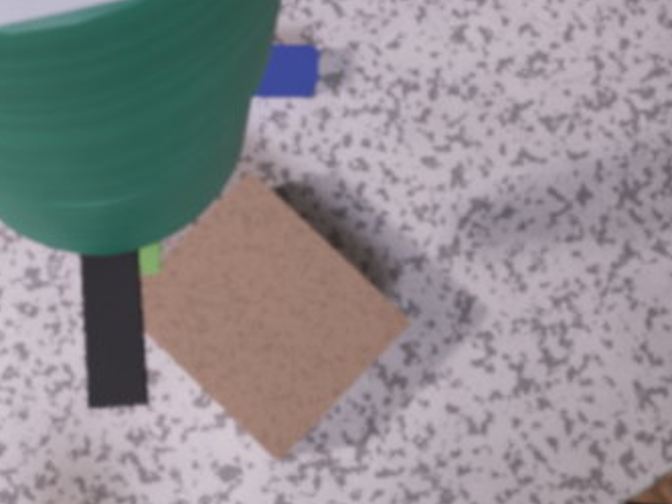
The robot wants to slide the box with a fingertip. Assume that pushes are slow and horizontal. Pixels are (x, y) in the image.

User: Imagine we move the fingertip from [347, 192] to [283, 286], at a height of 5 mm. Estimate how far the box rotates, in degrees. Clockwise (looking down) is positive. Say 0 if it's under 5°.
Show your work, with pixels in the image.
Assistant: In the image, it goes mostly down.
The center of mass is at [262, 317]. Projected to the push's height, it's at [259, 321].
The push's line passes through the center of mass.
Pushing down, through the center of mass, slides it with almost no turn.
Answer: 0
